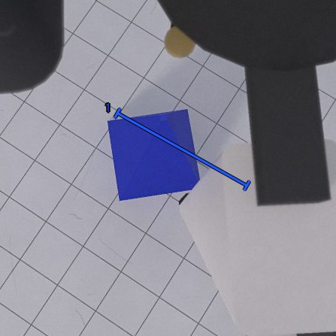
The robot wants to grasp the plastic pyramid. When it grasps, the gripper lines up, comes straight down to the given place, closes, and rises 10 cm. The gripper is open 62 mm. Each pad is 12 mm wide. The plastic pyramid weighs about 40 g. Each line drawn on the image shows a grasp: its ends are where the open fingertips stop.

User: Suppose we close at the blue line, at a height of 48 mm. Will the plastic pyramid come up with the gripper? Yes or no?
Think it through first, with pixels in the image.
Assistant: Open fingertips: (117, 113) and (246, 185)
Way in: clear.
The fingers overlap it by 21 mm from their tips.
Width at the pads: 19 mm
Once gripped, the pads press on it about 20° from head-on.
Weight: about 40 g
Center of mass: (155, 146), 1 mm horizontally from the middle of where it's gripped
The pads can hold that.
Answer: Yes
